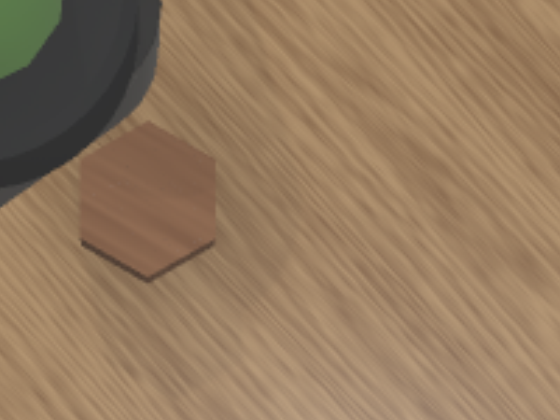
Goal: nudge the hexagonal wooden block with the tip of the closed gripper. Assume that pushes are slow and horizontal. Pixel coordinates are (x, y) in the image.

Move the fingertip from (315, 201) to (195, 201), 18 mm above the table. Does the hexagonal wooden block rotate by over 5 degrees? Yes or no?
No

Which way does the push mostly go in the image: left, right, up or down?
left
